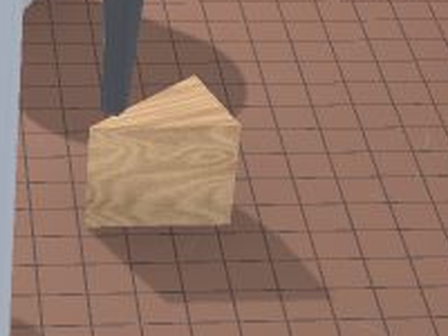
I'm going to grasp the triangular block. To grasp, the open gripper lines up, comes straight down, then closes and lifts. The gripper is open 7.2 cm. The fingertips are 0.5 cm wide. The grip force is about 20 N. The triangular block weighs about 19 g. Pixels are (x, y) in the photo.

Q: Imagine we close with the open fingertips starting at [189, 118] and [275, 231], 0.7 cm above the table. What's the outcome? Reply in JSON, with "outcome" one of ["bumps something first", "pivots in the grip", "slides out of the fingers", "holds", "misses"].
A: {"outcome": "misses"}
